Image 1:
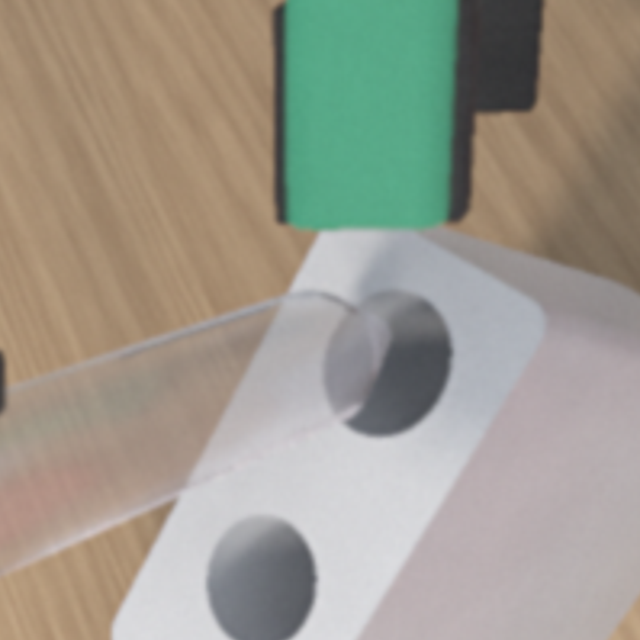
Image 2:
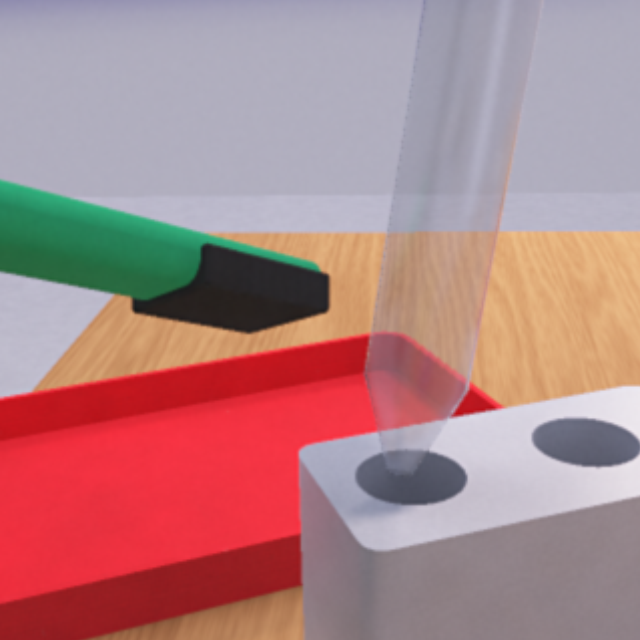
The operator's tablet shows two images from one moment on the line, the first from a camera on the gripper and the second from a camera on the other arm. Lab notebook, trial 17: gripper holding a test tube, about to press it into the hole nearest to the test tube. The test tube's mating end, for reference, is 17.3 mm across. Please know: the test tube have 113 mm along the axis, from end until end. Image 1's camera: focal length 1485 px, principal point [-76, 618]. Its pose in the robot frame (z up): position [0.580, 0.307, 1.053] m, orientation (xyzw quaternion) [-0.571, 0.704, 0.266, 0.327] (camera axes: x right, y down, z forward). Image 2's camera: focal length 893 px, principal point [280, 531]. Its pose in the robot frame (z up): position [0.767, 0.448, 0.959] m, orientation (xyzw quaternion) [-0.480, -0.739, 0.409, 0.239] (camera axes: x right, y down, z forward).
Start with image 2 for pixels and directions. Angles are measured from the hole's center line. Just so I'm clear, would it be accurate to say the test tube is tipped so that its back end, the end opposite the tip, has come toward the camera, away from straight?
No
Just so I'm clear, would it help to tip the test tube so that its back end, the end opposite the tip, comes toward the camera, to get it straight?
Yes
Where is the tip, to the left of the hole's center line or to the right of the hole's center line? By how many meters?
Left, 0.0019 m
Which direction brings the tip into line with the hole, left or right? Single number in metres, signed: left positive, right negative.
-0.0019
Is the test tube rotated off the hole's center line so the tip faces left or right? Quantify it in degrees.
Left, 7°
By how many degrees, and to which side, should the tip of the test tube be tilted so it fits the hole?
7° to the right
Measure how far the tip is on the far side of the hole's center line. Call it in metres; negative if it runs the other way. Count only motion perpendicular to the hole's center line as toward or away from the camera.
-0.0031
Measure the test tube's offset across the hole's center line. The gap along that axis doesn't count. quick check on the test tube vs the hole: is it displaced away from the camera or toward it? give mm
toward the camera, 3.1 mm
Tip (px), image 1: [375, 334]
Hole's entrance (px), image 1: [385, 364]
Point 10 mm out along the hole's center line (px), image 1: [341, 355]
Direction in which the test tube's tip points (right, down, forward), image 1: [0.70, -0.32, 0.63]
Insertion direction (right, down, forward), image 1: [0.76, 0.00, 0.64]
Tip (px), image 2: [399, 472]
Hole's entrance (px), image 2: [410, 475]
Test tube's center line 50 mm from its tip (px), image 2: [455, 157]
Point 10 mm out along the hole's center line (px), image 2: [413, 424]
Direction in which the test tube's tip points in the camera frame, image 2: [-0.13, 0.95, 0.30]
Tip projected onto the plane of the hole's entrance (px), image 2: [399, 484]
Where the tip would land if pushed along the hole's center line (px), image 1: [386, 336]
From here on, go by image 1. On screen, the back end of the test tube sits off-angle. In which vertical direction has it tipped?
Down
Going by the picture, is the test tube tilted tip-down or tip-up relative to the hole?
tip-up
